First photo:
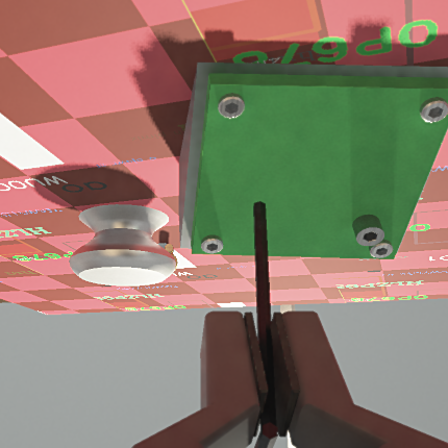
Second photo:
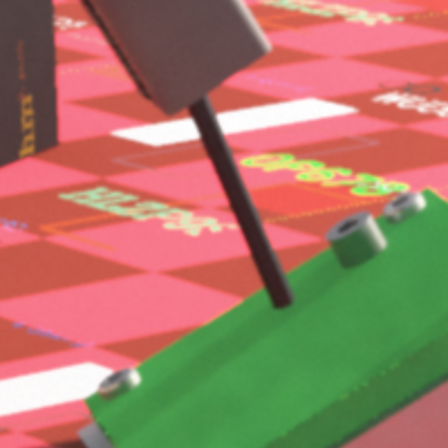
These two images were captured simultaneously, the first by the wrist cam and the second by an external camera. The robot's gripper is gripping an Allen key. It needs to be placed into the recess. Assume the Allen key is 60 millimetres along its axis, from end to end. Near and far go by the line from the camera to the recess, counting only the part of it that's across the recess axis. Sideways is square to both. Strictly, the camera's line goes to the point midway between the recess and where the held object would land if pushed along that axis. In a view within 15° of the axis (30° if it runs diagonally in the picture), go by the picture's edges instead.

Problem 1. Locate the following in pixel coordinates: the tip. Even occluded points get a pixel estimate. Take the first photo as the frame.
[259, 204]
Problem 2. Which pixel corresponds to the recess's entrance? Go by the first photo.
[370, 236]
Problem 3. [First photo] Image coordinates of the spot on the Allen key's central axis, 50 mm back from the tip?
[267, 393]
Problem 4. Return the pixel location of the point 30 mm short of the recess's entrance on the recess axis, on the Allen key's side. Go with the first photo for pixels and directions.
[401, 328]
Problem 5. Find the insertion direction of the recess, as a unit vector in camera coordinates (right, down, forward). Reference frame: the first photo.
[0.04, -0.66, 0.75]
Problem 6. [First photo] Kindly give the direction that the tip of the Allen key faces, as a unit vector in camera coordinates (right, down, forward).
[0.12, -0.72, 0.68]
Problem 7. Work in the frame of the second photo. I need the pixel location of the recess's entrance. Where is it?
[347, 225]
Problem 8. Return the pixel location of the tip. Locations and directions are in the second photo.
[285, 304]
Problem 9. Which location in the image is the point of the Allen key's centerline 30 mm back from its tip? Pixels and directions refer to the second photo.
[202, 113]
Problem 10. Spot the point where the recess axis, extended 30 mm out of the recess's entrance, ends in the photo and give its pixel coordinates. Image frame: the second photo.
[249, 51]
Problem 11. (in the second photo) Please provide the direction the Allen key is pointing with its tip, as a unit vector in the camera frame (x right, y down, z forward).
[0.36, 0.88, 0.31]
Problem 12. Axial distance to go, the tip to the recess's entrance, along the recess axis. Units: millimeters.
6 mm
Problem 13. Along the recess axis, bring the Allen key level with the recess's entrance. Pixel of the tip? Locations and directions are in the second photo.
[304, 338]
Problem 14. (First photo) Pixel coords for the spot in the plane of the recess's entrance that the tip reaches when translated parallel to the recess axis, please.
[256, 189]
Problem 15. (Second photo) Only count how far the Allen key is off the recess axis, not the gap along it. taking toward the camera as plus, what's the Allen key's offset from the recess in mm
+35 mm
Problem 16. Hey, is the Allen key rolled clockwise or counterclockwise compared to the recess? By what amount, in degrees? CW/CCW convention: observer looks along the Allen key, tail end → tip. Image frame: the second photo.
0 degrees
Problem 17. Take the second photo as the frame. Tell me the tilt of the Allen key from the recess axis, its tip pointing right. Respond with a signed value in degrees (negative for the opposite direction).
-6
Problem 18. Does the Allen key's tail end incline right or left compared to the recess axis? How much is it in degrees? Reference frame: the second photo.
right, 6 degrees
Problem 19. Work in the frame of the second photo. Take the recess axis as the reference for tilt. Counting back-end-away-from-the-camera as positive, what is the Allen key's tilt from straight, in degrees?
-4 degrees
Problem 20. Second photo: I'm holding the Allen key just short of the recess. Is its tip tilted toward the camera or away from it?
Away from the camera.
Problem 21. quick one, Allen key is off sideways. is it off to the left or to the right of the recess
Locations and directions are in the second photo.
to the left
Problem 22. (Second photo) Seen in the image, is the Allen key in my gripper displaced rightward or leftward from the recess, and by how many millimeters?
Leftward, 13 mm
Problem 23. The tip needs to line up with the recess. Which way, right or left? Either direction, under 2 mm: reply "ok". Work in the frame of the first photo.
right
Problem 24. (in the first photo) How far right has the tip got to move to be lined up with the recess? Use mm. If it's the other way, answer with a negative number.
25
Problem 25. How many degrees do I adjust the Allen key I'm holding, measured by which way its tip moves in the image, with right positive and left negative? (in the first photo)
-6°
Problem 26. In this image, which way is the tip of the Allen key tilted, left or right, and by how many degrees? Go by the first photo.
Right, 6 degrees
